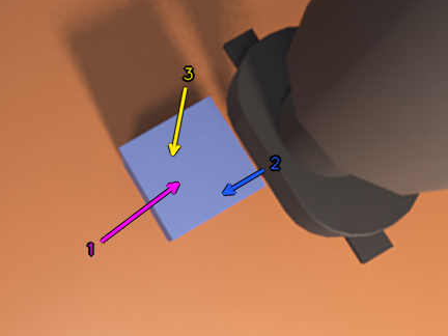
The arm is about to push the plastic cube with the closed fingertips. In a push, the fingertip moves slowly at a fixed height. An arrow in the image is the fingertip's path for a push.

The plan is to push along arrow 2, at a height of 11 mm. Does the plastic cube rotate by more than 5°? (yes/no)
yes
